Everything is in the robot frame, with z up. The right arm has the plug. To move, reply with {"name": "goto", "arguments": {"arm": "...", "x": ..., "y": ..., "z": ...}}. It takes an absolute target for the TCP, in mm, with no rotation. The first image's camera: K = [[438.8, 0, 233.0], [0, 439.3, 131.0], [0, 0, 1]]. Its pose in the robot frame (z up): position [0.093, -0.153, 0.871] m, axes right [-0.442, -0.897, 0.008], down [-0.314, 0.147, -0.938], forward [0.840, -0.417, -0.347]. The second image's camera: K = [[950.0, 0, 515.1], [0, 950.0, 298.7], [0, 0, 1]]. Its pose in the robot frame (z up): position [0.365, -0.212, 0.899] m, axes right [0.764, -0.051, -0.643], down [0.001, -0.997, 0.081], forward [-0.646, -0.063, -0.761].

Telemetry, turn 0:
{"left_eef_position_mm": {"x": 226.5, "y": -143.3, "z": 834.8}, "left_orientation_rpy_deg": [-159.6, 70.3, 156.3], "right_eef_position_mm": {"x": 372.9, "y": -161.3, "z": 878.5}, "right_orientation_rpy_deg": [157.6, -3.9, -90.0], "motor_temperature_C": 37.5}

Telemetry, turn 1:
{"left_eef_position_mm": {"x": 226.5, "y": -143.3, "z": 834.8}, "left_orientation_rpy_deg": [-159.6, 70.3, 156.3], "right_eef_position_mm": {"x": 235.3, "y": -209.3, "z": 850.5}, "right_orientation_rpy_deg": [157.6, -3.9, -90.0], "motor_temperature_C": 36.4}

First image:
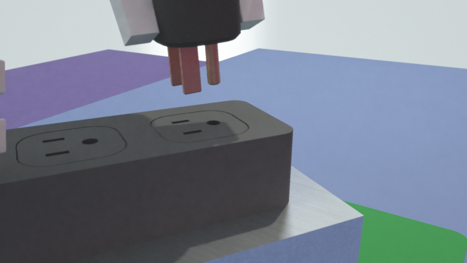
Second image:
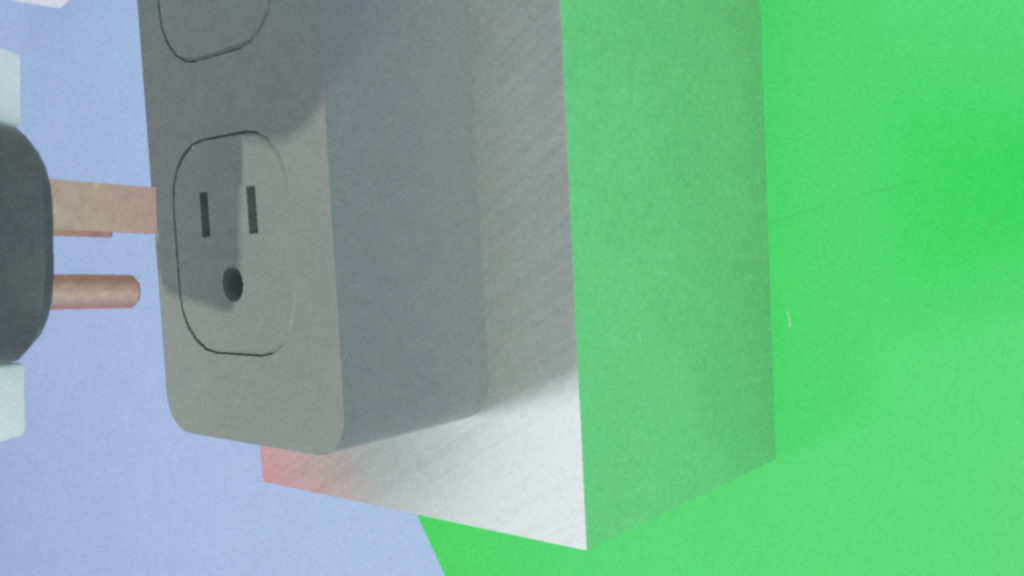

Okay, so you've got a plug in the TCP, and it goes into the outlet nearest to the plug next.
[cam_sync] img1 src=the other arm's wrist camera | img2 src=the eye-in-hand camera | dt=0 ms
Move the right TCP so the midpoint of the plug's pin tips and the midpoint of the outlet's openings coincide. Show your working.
Now at {"x": 235.3, "y": -209.3, "z": 850.5}
Move by {"x": 1.0, "y": -0.1, "z": -15.1}
x: 235.3 + 1.0 = 236.3
y: -209.3 - 0.1 = -209.4
z: 850.5 - 15.1 = 835.4
Answer: {"name": "goto", "arguments": {"arm": "right", "x": 236.3, "y": -209.4, "z": 835.4}}
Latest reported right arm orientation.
[157.6, -3.9, -90.0]
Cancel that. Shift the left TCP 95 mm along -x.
{"name": "goto", "arguments": {"arm": "left", "x": 131.5, "y": -143.3, "z": 834.8}}
